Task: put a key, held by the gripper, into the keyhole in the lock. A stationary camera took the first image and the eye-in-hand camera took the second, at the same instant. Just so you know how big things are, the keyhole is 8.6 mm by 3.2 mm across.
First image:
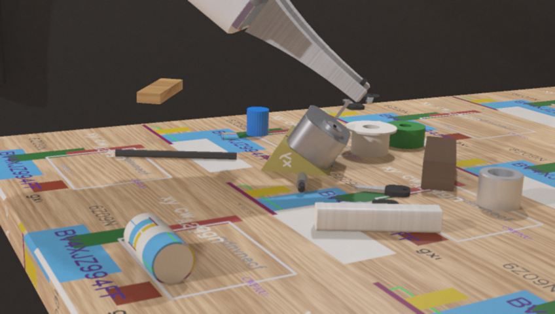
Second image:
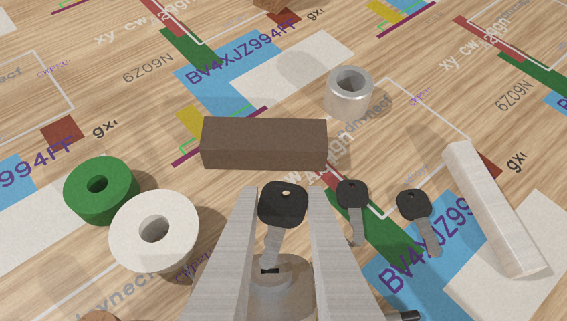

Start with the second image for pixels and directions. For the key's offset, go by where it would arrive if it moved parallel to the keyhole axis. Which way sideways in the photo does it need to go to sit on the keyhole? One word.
right
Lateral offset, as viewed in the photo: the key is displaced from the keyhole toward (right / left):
Left
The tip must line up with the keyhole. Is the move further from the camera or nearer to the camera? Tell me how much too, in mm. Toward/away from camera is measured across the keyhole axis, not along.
further, 3.2 mm
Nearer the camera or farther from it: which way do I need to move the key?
Farther from it.
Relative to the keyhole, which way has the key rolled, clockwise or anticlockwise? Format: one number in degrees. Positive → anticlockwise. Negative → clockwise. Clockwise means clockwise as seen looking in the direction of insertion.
-2.0
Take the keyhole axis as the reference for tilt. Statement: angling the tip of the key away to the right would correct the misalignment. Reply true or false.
true
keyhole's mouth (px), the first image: (334, 126)
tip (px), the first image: (335, 118)
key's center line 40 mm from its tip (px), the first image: (362, 83)
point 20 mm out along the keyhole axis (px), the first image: (348, 107)
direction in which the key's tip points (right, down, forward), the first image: [-0.50, 0.68, 0.54]
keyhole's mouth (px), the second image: (270, 270)
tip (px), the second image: (264, 267)
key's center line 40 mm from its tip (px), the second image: (286, 191)
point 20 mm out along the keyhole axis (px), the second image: (269, 235)
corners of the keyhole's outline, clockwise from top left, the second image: (260, 268), (279, 268), (279, 273), (260, 273)
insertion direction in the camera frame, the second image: [0.00, 0.90, 0.43]
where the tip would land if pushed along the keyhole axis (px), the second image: (265, 275)
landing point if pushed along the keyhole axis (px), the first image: (332, 123)
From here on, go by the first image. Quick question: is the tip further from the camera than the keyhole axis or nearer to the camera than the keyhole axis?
further
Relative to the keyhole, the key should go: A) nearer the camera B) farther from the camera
A
